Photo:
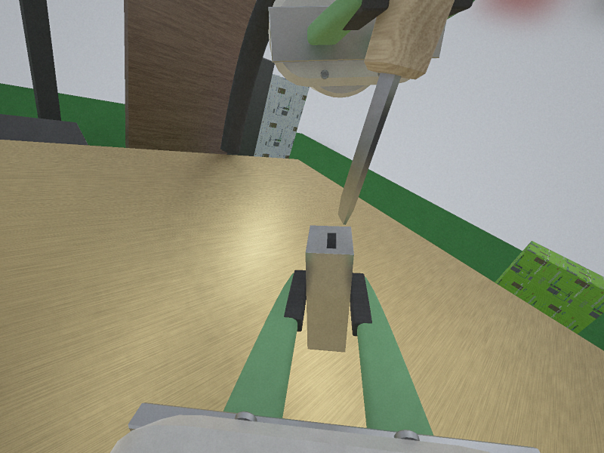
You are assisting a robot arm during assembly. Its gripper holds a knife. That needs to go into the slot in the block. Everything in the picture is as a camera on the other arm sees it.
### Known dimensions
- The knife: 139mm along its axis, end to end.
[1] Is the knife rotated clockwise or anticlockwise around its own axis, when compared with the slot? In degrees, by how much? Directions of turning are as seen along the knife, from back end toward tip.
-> 16 degrees anticlockwise

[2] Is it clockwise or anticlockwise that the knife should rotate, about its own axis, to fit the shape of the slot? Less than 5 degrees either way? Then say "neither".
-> clockwise

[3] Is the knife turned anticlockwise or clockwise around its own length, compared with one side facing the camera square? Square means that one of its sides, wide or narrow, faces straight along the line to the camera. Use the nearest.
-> anticlockwise

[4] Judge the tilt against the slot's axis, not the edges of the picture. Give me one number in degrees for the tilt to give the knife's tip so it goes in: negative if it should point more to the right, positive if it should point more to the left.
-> -14°

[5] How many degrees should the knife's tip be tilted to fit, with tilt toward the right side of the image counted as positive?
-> 14°
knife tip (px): (341, 219)
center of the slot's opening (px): (331, 240)
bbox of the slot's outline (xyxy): [326, 232, 336, 248]
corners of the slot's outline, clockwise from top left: (327, 232), (336, 233), (336, 248), (326, 248)
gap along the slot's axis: 11 mm
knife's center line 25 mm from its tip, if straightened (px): (344, 162)
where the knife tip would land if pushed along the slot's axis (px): (340, 240)
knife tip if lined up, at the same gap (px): (332, 219)
